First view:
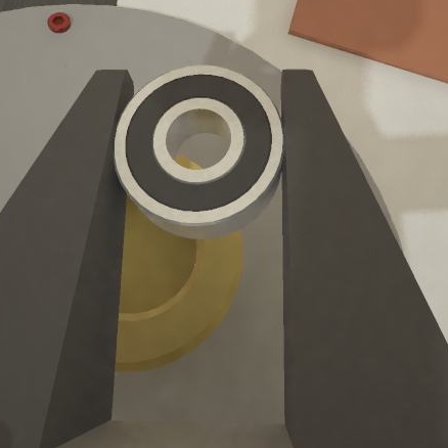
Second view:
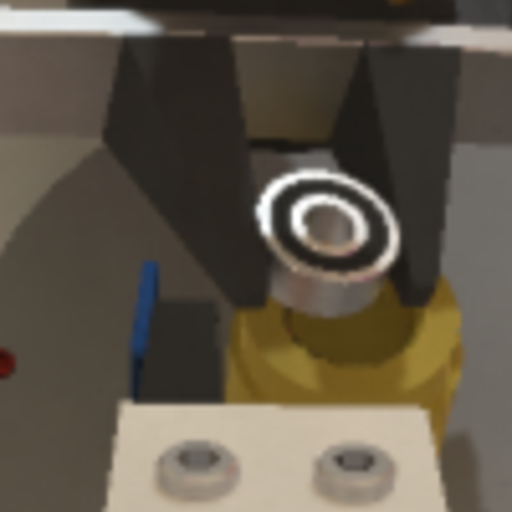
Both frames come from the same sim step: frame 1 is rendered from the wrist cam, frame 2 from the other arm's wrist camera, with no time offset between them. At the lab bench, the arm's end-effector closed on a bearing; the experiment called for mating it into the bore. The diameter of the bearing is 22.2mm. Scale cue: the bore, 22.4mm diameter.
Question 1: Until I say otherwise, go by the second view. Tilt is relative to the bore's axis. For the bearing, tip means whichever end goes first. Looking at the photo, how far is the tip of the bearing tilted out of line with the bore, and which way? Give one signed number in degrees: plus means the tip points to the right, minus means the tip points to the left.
-9°
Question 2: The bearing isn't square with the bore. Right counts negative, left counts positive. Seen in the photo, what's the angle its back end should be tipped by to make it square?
9°
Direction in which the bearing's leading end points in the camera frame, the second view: [-0.23, 0.56, 0.80]
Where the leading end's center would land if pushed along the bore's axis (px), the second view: (302, 356)
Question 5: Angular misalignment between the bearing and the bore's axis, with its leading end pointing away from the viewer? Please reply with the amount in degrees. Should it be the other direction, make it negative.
-1
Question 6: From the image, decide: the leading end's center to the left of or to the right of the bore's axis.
Left
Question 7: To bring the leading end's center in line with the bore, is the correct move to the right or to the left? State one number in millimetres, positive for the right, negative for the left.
7.1
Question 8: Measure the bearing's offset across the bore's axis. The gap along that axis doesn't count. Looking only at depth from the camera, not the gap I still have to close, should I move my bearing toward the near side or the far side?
Toward the far side.
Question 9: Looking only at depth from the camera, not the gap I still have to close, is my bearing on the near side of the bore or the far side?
It's on the near side.
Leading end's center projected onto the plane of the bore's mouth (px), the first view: (197, 200)
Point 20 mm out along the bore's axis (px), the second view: (365, 231)
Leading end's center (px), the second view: (315, 259)
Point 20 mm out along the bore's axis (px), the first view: (125, 224)
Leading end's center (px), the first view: (204, 160)
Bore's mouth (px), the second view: (352, 309)
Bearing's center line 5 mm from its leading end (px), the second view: (323, 238)
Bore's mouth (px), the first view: (135, 245)
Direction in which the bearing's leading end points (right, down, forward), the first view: [0.03, 0.45, 0.89]
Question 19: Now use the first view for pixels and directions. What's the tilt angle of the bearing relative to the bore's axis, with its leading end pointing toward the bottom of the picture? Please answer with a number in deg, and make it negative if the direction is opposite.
2
